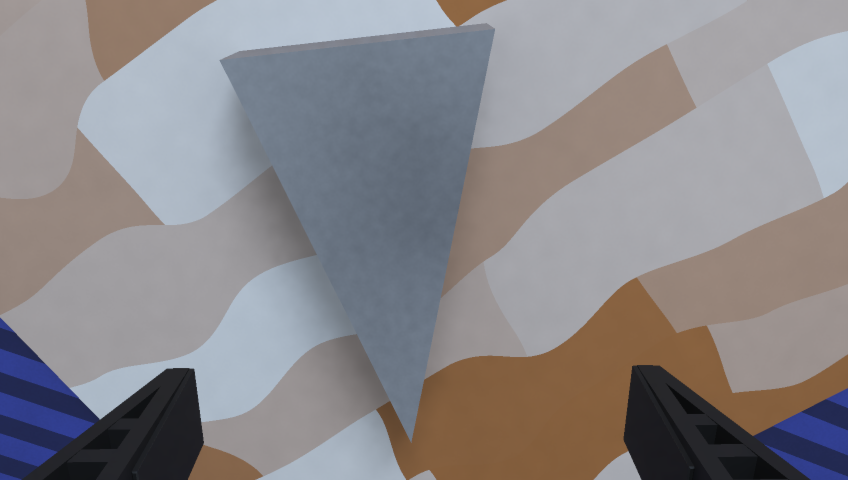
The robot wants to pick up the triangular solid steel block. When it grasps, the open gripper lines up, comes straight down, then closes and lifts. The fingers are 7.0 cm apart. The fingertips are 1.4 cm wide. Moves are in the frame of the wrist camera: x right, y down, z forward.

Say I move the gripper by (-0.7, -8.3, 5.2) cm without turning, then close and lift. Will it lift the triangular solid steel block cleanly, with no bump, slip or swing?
No.
